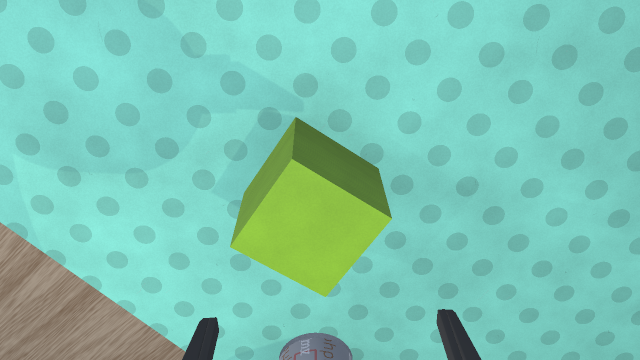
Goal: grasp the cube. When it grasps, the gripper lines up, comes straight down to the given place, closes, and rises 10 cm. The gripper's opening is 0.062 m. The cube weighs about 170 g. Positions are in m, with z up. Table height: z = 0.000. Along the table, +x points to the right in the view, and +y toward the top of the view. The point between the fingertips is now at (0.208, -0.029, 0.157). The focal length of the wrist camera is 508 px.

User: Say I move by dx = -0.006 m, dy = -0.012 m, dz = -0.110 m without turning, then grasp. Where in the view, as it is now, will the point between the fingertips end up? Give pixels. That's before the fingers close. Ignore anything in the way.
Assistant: (308, 182)

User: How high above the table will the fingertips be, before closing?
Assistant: 0.047 m

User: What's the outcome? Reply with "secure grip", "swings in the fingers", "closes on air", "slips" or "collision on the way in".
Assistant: slips

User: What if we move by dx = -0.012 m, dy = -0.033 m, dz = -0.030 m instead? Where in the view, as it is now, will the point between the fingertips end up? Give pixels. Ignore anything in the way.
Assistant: (291, 332)

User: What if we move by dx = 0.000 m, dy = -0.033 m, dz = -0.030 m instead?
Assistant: (324, 332)

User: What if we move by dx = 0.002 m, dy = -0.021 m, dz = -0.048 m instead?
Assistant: (328, 276)

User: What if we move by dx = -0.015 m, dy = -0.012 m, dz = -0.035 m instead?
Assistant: (282, 278)

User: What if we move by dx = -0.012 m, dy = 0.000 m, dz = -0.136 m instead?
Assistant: (297, 139)

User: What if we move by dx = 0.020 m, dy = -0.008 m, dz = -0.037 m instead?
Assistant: (380, 264)

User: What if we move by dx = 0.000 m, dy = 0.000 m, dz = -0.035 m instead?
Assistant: (324, 250)
